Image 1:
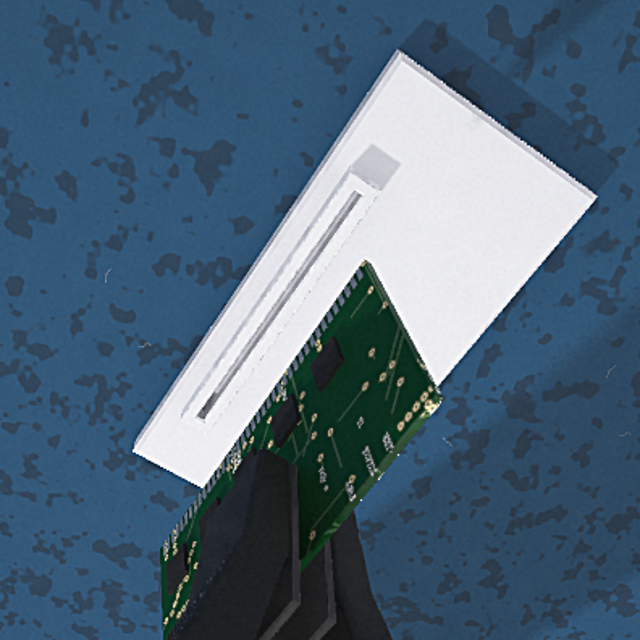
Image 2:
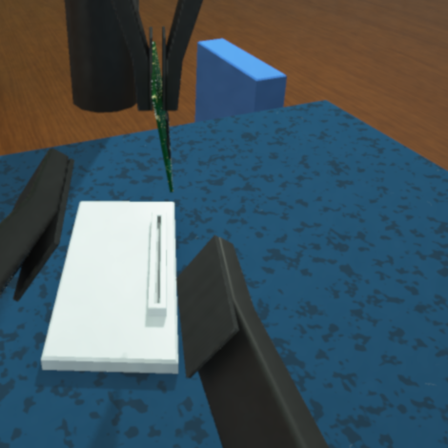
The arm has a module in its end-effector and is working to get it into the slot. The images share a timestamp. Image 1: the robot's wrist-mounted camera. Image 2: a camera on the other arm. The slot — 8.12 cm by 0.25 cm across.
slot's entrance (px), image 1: [273, 314]
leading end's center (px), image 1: [255, 419]
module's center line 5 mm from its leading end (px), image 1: [258, 433]
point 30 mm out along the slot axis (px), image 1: [272, 361]
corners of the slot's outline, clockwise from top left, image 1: [352, 193], [360, 199], [205, 418], [198, 414]
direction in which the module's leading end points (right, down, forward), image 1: [-0.13, -0.56, 0.82]
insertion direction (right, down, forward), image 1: [0.01, -0.50, 0.87]
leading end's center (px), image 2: [169, 151]
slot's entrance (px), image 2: [158, 254]
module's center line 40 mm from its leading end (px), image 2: [156, 79]
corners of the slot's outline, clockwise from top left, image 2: [157, 215], [160, 215], [159, 301], [155, 301]
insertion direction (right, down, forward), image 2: [0.03, 0.87, 0.48]
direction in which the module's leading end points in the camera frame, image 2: [0.20, 0.86, 0.47]
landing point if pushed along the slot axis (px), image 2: [168, 258]
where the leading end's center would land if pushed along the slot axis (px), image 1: [262, 292]
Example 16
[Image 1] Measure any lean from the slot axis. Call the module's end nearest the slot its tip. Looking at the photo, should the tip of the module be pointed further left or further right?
It should be pointed further right.
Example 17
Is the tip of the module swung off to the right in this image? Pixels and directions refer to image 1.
No.
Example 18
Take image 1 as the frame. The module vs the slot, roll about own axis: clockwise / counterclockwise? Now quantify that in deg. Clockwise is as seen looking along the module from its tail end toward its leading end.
counterclockwise, 1°
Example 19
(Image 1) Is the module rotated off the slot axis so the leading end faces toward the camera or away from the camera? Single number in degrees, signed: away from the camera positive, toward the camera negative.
-5
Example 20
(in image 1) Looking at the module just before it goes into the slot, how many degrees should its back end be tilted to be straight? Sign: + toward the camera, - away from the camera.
+5°
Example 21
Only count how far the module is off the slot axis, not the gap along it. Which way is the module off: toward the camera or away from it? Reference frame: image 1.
Toward the camera, 6.4 mm.
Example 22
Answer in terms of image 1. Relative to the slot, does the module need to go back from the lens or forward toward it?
Back from the lens, 6.4 mm.
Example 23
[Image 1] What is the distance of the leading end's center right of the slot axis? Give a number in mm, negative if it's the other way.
-3.3
